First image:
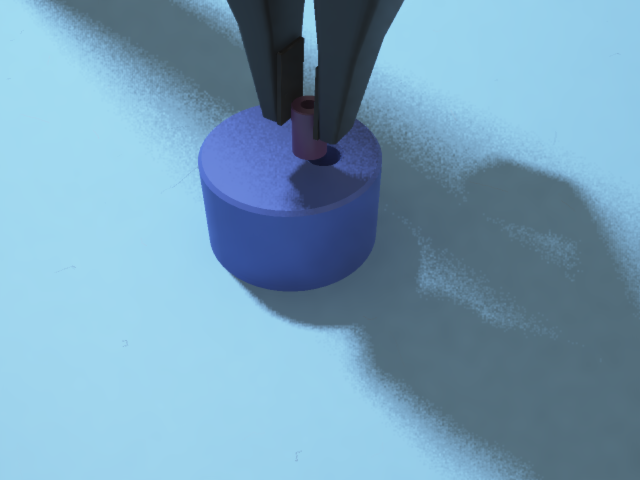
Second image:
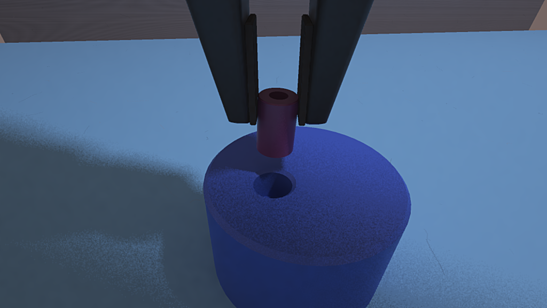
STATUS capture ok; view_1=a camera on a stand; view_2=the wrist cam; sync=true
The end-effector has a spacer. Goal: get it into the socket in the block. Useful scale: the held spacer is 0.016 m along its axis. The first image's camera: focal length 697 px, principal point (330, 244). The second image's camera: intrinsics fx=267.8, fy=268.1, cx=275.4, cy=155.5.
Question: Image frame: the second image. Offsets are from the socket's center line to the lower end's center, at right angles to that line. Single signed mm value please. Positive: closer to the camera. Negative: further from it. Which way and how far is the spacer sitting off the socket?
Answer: -8.2
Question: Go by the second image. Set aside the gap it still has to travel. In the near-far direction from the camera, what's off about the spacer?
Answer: It's too far from the camera.
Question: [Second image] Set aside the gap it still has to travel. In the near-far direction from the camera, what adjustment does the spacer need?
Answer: Move it nearer the camera.
